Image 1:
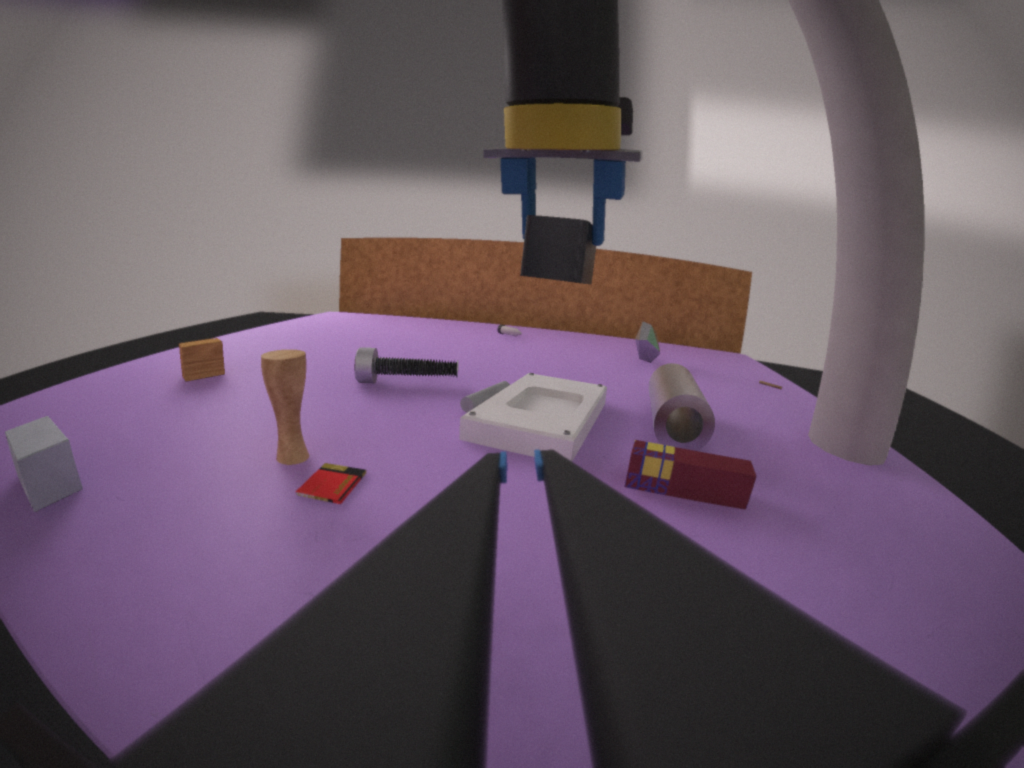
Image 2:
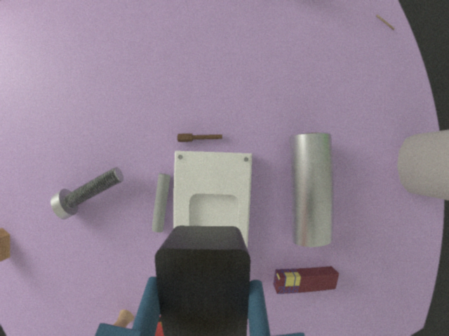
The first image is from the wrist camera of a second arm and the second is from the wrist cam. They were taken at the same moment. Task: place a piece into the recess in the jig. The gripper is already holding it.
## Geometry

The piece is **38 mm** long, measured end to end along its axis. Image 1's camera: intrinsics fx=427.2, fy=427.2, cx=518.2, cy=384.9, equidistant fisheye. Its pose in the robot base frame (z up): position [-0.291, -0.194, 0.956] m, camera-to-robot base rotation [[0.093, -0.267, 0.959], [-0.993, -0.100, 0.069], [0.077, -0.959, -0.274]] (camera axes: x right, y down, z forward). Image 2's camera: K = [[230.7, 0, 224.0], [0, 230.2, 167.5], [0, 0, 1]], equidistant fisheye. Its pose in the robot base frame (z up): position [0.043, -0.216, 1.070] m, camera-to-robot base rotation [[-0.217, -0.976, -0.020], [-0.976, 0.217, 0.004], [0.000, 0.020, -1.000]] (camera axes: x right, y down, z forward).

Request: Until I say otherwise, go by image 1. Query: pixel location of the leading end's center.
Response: (557, 280)
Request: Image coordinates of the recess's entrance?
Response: (547, 400)
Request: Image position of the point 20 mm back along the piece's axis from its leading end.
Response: (561, 249)
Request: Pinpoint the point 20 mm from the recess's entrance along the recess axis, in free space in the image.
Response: (550, 372)
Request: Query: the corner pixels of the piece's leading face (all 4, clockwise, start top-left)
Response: (517, 275), (539, 277), (592, 284), (580, 283)
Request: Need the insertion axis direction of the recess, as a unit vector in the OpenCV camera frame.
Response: [-0.08, 0.96, 0.27]
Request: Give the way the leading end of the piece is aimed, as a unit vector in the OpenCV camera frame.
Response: [-0.11, 0.96, 0.26]
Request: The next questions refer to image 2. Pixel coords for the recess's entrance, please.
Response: (213, 224)
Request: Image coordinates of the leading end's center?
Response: (206, 267)
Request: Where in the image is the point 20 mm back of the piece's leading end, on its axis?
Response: (205, 283)
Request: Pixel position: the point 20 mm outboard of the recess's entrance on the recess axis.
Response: (212, 230)
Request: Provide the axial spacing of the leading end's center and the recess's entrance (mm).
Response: 82.2
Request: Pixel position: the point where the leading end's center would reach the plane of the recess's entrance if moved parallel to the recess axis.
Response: (213, 228)
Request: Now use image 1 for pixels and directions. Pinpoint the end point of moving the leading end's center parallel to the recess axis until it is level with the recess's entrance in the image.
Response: (546, 401)
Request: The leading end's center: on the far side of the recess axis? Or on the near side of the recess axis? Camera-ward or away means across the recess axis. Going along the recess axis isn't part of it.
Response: Near side
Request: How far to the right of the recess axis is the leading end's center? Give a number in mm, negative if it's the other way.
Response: -0.7
